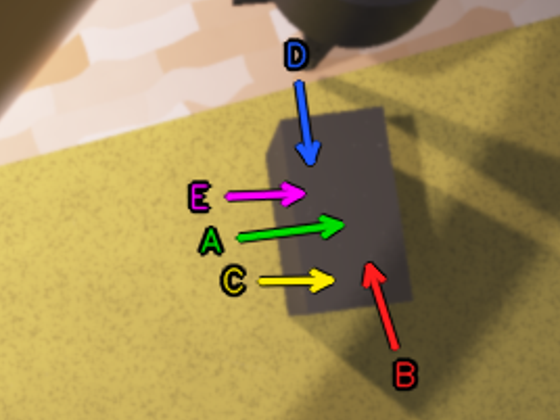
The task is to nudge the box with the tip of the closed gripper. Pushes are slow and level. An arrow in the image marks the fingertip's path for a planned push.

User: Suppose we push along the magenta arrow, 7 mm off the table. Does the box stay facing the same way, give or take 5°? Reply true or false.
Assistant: false
